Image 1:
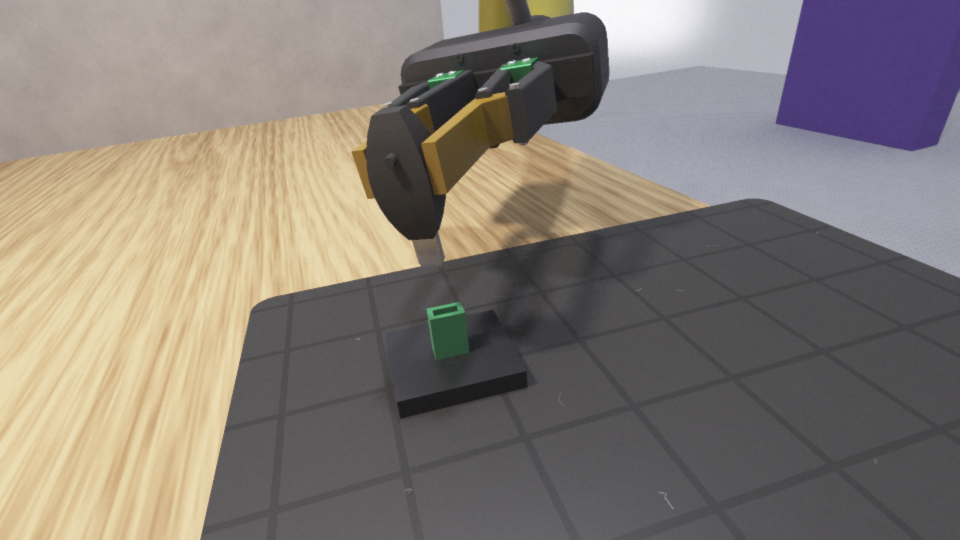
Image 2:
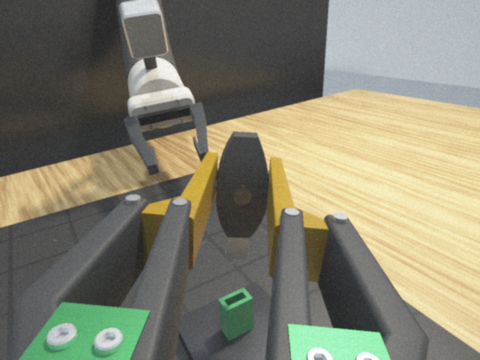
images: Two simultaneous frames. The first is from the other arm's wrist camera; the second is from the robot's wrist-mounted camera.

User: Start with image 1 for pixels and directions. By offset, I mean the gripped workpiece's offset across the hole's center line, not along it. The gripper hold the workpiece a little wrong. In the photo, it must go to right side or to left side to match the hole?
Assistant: Right side
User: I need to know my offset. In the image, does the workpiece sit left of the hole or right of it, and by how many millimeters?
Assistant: Left of it, 3 mm
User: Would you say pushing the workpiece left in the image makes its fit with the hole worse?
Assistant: Yes
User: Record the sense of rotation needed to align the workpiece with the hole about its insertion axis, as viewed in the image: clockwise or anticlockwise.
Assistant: anticlockwise
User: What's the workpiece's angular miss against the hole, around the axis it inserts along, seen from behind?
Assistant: 28 degrees clockwise
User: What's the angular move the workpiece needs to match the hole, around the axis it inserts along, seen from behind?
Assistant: 28 degrees counterclockwise
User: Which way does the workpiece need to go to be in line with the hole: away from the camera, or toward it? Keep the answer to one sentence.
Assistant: It needs to go away from the camera.
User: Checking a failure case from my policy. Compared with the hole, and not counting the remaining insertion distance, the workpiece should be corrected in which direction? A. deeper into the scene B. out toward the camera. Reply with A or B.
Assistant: A
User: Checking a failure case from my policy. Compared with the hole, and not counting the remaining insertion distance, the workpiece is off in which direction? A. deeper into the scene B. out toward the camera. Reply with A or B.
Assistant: B
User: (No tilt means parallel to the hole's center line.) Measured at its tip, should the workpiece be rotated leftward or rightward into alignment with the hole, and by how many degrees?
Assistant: Leftward, 7°
